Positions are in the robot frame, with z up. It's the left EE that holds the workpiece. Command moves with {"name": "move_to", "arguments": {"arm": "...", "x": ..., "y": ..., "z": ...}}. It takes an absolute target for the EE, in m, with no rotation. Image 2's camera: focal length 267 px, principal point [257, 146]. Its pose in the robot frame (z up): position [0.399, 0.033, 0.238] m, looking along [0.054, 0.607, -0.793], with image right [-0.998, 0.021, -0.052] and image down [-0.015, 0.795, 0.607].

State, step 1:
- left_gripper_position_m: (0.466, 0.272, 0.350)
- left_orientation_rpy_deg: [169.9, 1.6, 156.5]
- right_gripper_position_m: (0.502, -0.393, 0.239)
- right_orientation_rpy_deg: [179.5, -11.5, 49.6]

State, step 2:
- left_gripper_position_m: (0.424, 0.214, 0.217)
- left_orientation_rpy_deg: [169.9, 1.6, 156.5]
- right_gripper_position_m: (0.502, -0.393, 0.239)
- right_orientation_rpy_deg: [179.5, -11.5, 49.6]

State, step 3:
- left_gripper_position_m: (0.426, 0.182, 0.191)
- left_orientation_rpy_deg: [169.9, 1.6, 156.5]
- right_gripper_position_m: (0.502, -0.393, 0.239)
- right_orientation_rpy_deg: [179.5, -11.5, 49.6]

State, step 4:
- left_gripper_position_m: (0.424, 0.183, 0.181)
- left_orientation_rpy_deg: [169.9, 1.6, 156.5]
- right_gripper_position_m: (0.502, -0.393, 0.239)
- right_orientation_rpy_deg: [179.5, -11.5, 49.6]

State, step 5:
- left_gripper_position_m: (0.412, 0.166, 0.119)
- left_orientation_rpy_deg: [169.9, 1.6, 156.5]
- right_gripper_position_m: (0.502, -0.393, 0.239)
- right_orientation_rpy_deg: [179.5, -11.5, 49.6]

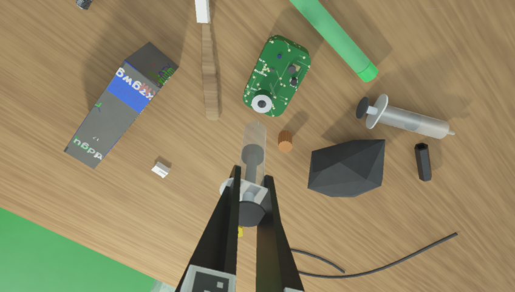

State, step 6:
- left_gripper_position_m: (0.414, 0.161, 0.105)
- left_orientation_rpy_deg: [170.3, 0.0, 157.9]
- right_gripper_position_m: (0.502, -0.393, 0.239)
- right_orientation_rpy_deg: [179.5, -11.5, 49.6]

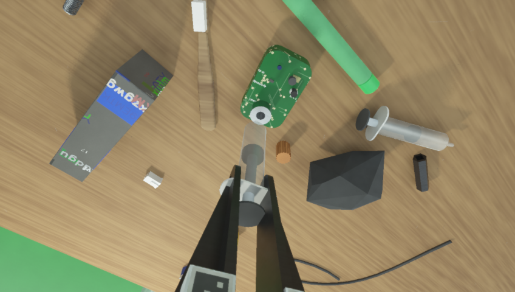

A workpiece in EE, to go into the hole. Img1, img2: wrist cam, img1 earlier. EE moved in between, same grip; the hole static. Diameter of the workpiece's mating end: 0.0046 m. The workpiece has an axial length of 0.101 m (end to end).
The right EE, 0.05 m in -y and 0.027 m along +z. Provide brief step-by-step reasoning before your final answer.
Now at (0.502, -0.393, 0.239)
Move by (0.000, -0.050, 0.027)
x: 0.502 + 0.000 = 0.502
y: -0.393 - 0.050 = -0.443
z: 0.239 + 0.027 = 0.266
Final answer: {"name": "move_to", "arguments": {"arm": "right", "x": 0.502, "y": -0.443, "z": 0.266}}
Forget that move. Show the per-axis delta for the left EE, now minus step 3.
(-0.012, -0.021, -0.086)
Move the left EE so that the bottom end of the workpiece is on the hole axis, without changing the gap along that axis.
{"name": "move_to", "arguments": {"arm": "left", "x": 0.411, "y": 0.161, "z": 0.105}}
